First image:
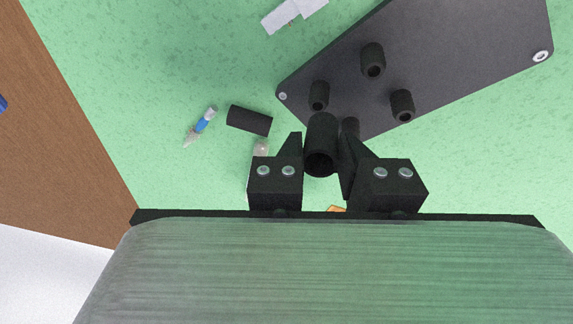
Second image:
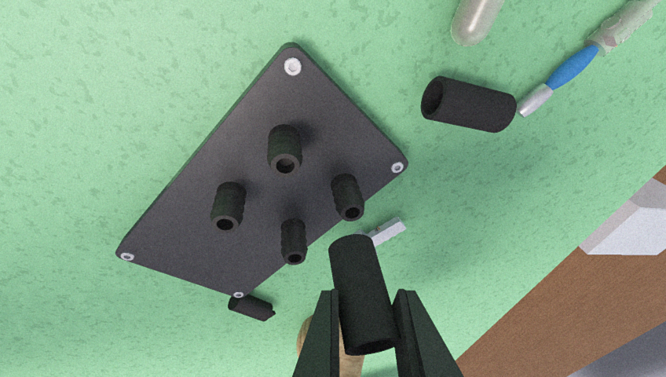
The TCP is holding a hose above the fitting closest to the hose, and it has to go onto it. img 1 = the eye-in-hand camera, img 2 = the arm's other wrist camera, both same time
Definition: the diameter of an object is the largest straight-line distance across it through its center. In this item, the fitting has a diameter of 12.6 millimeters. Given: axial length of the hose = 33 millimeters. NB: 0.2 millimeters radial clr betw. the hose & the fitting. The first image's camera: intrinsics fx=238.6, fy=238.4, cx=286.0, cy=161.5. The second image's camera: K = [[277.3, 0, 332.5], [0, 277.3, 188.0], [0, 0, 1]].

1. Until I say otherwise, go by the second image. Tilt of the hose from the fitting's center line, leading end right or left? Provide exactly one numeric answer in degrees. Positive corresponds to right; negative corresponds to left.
2
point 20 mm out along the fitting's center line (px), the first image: (314, 128)
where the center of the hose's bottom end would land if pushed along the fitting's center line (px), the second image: (342, 214)
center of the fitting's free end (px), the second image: (352, 213)
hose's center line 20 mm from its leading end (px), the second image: (363, 301)
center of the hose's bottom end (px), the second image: (350, 246)
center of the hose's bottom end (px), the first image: (323, 125)
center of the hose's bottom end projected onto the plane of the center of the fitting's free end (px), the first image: (324, 106)
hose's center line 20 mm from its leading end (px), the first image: (320, 146)
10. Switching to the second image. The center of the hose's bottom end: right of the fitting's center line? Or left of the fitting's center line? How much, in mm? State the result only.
left, 4.2 mm
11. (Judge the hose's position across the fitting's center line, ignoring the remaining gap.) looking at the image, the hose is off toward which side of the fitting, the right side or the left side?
the left side
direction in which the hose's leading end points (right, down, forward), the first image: [0.17, -0.64, 0.75]
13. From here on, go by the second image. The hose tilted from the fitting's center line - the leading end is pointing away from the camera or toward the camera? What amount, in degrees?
toward, 9°
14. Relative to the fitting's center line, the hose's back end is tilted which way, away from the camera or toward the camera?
away
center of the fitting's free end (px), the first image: (317, 106)
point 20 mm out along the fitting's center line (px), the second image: (364, 251)
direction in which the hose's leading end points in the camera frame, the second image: [-0.16, -0.73, 0.67]
